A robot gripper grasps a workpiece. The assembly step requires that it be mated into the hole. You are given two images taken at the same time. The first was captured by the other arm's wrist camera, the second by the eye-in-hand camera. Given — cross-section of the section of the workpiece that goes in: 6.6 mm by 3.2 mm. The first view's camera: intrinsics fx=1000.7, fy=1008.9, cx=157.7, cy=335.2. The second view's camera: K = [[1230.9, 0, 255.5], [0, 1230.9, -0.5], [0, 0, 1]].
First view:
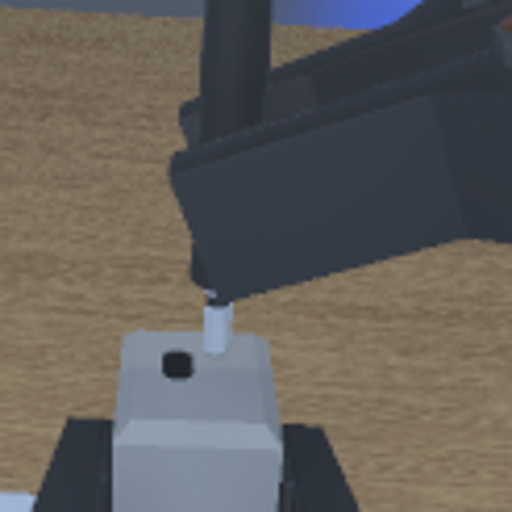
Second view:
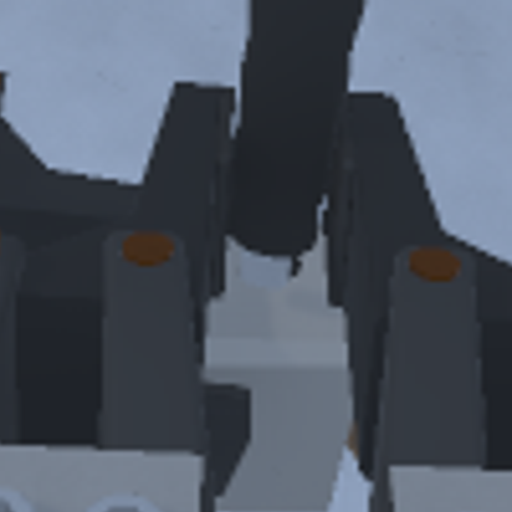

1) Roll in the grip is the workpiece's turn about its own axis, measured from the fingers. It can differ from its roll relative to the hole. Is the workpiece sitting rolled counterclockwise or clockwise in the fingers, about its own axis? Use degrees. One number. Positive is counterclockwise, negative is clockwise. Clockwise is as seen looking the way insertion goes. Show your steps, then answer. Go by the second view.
Across its tip, its midline runs from [239, 270] to [287, 282]
Square in the fingers, that would run from [238, 274] to [288, 278]
So it's rolled about 11° clockwise
=> -11

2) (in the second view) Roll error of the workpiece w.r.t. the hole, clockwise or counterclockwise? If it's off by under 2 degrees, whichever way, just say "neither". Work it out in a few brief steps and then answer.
Across its tip, its midline runs from [239, 270] to [287, 282]
Matched to the hole, that would run from [238, 276] to [288, 277]
So it's rolled about 14° clockwise
=> clockwise

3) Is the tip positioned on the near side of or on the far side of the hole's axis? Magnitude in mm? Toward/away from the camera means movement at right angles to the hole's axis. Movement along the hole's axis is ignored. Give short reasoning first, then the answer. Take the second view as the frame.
The second view: tip at [263, 276], hole at [272, 263]
The first view: tip at [216, 342], hole at [178, 364]
Let g be the gap along the axis, d the offset away from the second view's camera, and s the offset to the right in the second view
s ≈ -0.9 mm
In the second view it looks -1.8 mm out along the axis: 0.56 g + 0.83 d = -1.8
In the first view it looks 3.3 mm out along the axis: 0.85 g + 0.07 d + 0.52 s = 3.3
Solving: g = 4.9 mm, d = -5.5 mm
=> 5.5 mm to the near side
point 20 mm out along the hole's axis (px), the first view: [183, 236]
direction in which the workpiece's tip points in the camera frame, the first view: [-0.03, 0.87, 0.49]
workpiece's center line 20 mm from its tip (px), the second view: [278, 183]
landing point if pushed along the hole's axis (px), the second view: [260, 297]
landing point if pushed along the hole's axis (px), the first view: [214, 372]
